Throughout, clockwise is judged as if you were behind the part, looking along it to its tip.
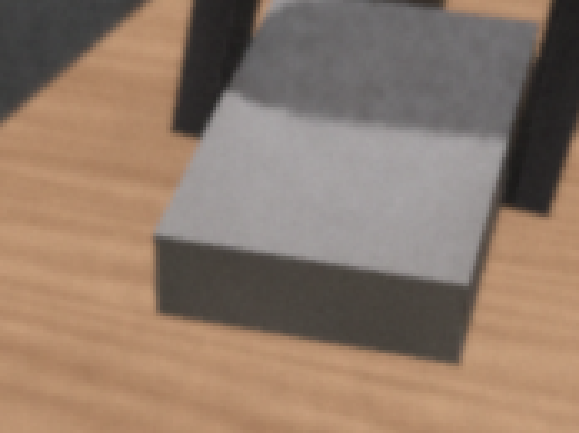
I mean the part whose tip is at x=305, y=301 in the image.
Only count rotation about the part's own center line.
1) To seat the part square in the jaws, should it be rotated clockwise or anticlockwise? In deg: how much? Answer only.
Anticlockwise, 5°
